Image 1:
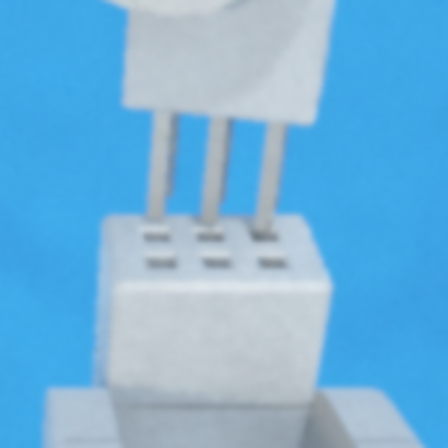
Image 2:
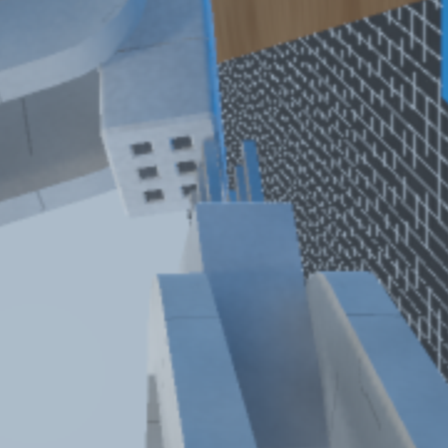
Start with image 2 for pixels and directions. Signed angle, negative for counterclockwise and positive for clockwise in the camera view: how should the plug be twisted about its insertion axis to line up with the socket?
-16°
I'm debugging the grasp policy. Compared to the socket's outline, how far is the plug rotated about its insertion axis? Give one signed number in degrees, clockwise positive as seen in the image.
16°
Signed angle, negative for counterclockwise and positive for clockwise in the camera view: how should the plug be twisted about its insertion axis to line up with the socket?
-16°
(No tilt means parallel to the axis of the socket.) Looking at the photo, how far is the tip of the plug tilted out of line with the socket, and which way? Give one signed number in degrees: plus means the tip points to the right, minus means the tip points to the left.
-2°
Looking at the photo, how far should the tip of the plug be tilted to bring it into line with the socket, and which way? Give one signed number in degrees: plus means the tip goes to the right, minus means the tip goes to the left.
2°
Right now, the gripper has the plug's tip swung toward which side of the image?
Left
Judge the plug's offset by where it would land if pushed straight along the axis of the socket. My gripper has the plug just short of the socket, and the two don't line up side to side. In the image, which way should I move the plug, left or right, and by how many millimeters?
Left, 4.7 mm
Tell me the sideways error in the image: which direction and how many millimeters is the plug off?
Right, 4.7 mm
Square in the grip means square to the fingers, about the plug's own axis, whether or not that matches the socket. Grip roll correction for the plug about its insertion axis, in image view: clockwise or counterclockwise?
counterclockwise
